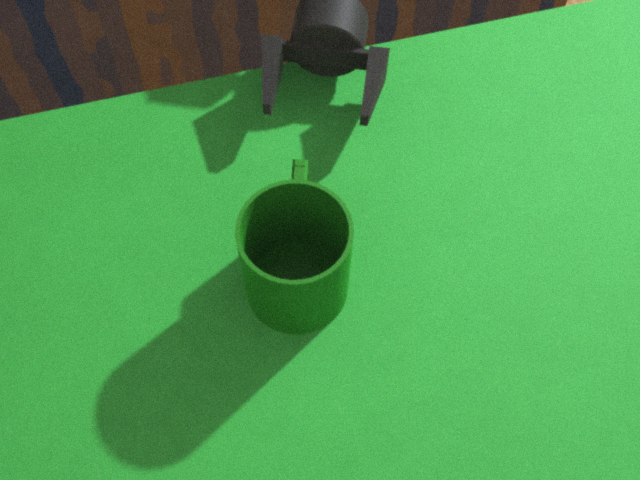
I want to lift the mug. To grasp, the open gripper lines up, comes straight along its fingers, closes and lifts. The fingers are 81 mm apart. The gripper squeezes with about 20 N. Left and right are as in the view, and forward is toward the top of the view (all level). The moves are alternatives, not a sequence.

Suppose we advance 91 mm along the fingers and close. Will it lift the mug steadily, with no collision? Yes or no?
Yes

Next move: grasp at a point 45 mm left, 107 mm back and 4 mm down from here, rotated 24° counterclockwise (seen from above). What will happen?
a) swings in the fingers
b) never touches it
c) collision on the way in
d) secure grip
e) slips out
c

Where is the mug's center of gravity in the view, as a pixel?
[296, 257]

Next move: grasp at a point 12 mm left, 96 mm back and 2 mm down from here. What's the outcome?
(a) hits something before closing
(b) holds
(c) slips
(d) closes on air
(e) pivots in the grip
b

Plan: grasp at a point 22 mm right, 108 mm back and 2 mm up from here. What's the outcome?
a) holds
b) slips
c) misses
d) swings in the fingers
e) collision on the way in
e

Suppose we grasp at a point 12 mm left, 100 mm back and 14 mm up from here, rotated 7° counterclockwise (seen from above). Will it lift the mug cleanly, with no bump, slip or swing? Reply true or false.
true

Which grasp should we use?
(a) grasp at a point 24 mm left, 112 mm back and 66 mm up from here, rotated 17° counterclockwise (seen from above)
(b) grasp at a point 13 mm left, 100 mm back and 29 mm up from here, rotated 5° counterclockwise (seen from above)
(b)

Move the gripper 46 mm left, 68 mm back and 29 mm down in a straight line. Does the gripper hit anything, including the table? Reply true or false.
true
